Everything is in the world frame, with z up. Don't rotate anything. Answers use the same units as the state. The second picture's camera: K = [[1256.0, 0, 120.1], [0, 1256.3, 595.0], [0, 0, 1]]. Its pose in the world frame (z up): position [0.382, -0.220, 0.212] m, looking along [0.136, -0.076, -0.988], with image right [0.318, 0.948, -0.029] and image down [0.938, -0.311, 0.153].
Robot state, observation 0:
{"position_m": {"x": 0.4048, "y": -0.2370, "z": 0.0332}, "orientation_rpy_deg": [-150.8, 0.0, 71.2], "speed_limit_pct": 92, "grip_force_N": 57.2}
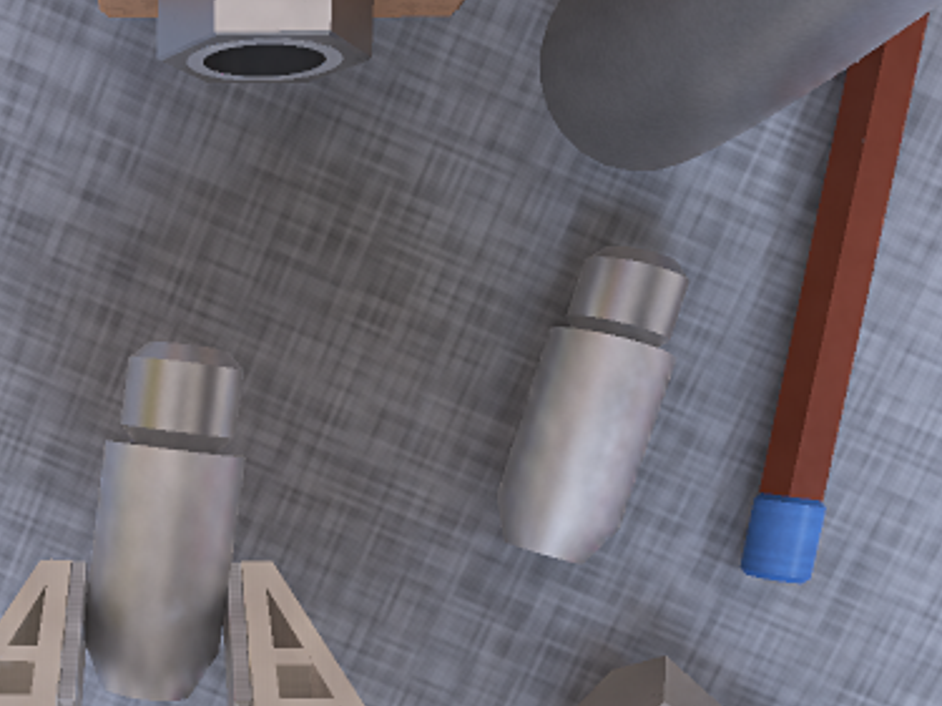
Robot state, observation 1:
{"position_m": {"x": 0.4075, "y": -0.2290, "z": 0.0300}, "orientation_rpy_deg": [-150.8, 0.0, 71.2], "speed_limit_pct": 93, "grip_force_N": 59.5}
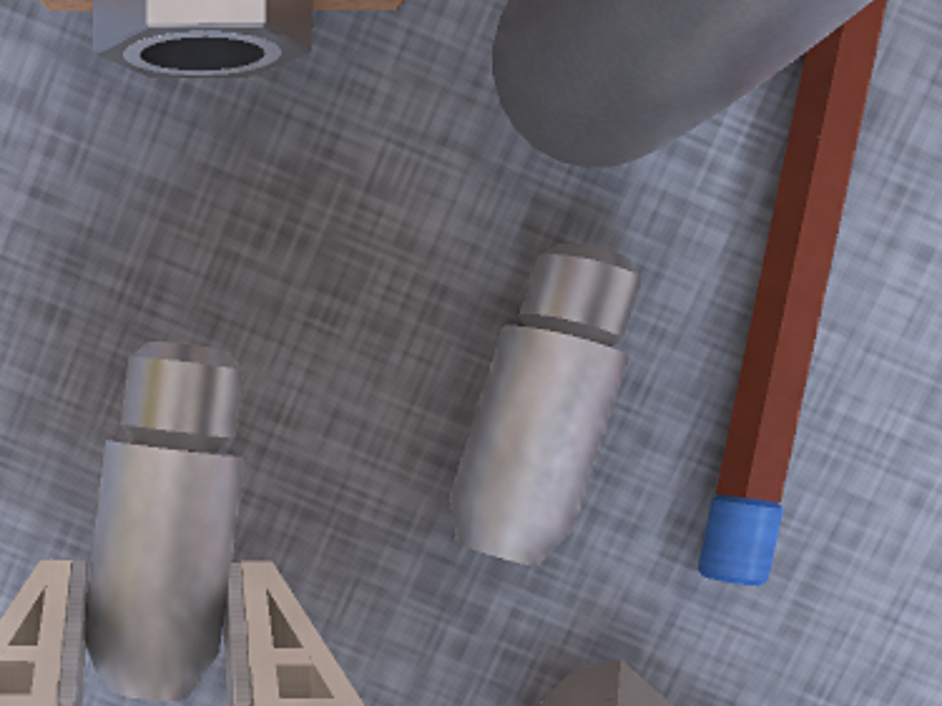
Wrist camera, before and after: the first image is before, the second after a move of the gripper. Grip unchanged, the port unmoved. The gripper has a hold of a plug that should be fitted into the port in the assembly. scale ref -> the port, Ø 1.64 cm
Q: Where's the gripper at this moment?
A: {"x": 0.4075, "y": -0.2290, "z": 0.0300}
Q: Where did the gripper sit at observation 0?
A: {"x": 0.4048, "y": -0.2370, "z": 0.0332}
